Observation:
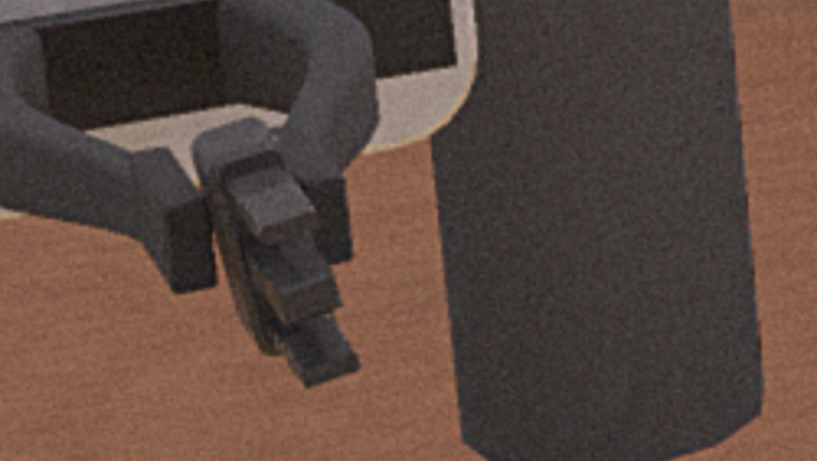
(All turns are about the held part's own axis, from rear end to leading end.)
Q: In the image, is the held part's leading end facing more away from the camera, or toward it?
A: toward
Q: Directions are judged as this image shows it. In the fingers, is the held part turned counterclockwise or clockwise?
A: counterclockwise
